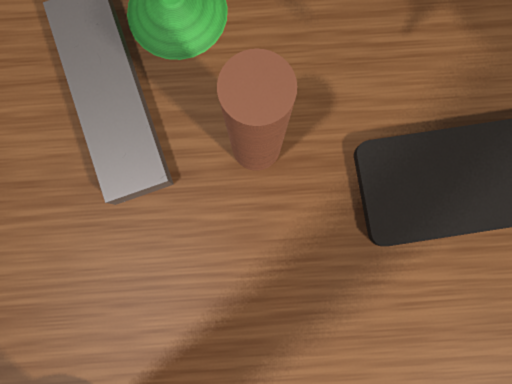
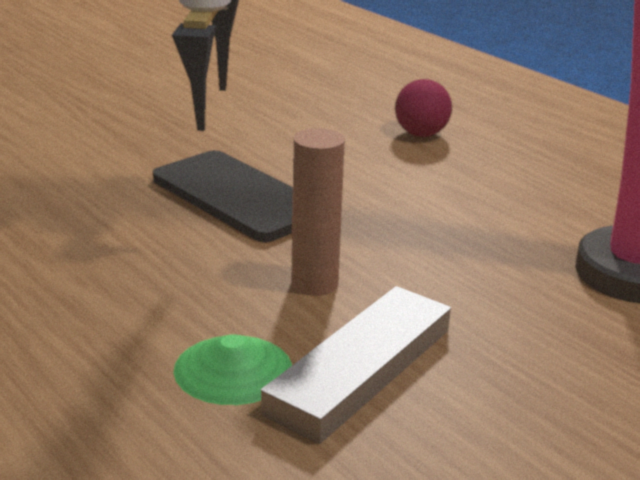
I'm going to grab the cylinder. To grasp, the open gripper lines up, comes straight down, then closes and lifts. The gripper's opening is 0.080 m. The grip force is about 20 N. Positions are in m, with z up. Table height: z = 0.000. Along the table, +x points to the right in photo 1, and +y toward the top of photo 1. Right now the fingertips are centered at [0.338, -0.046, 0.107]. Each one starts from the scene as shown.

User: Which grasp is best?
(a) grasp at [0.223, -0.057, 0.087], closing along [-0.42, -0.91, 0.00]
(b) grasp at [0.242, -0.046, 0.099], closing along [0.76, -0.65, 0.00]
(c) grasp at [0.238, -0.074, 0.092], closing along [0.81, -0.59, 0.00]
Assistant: (c)

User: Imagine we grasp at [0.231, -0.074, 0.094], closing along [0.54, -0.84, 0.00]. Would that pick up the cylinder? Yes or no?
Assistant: Yes

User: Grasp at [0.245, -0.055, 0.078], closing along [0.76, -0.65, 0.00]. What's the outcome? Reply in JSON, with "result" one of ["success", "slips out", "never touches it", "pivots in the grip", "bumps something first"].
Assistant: {"result": "slips out"}

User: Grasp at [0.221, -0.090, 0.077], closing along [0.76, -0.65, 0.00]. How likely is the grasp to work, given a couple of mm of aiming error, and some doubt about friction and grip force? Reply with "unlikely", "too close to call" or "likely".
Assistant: unlikely

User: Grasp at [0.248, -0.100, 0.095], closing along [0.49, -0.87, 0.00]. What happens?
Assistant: A finger hits the cylinder on the way in.

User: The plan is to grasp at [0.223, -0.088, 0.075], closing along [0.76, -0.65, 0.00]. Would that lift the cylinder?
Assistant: No

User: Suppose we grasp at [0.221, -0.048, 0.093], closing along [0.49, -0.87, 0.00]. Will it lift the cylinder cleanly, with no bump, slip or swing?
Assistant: No

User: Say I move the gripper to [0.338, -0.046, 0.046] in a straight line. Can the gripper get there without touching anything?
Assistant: Yes

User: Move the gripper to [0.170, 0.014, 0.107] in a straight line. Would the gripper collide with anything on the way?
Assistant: No.

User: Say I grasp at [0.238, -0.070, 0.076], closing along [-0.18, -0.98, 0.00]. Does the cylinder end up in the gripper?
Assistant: Yes

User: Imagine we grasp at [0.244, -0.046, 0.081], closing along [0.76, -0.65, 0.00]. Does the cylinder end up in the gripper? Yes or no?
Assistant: No

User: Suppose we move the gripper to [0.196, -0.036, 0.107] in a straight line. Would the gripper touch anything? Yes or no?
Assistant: Yes

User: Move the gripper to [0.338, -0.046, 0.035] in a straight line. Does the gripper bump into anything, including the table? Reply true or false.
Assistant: false
